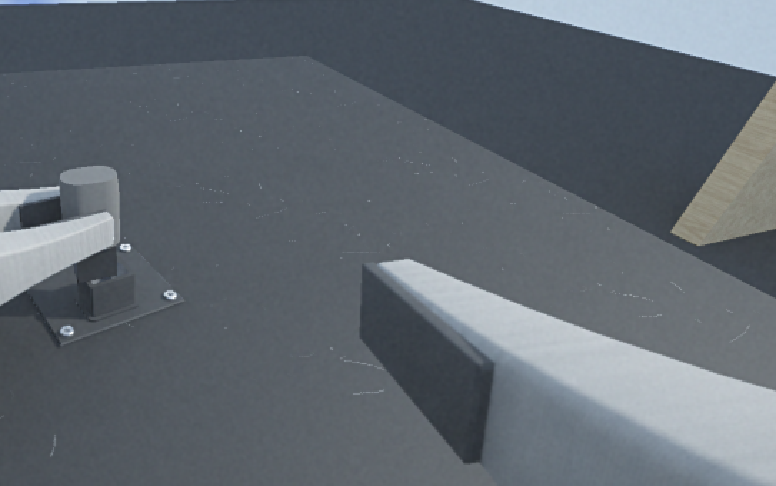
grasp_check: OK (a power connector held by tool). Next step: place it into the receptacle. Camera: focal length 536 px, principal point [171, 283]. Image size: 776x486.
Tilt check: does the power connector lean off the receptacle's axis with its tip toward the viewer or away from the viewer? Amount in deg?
0 deg
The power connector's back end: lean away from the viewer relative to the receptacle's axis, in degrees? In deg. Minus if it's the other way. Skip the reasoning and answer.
0
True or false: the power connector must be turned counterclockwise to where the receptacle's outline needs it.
True
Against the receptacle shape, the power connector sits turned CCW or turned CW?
CW
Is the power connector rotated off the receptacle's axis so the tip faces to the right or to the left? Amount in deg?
0 deg
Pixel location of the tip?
[94, 271]
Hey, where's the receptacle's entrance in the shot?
[105, 271]
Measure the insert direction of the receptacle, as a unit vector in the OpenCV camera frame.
[-0.04, 0.80, 0.60]
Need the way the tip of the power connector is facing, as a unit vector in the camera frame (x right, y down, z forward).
[-0.04, 0.80, 0.60]
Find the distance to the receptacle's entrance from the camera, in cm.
25.4 cm
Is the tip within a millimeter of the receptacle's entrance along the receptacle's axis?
Yes
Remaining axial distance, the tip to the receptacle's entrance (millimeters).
0 mm
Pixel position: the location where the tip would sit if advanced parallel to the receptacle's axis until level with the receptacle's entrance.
[94, 272]
